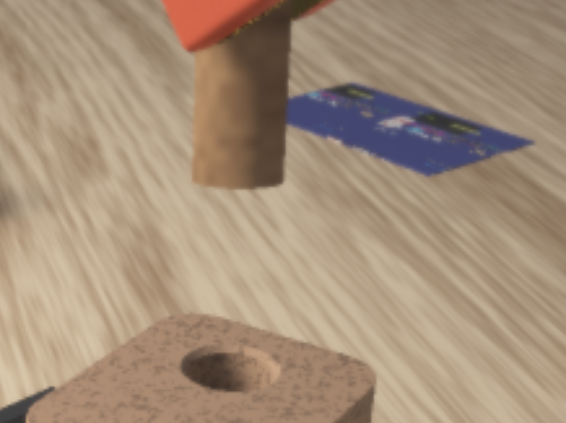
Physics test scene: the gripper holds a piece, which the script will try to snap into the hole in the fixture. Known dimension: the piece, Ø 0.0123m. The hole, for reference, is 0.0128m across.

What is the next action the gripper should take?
Swing the piece's top 10° closer to the camera, pivoting on its tip. Move the piece 1 mm right and 1 mm closer to the camera. Then slide it straight in.
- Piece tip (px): (237, 180)
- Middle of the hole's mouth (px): (230, 367)
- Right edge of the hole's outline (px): (274, 370)
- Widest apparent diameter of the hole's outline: 87 px
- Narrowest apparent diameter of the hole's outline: 41 px
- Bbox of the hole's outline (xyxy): [187, 347, 273, 388]
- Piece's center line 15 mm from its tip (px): (242, 66)
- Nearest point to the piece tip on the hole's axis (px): (243, 182)
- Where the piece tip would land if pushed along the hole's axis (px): (225, 365)
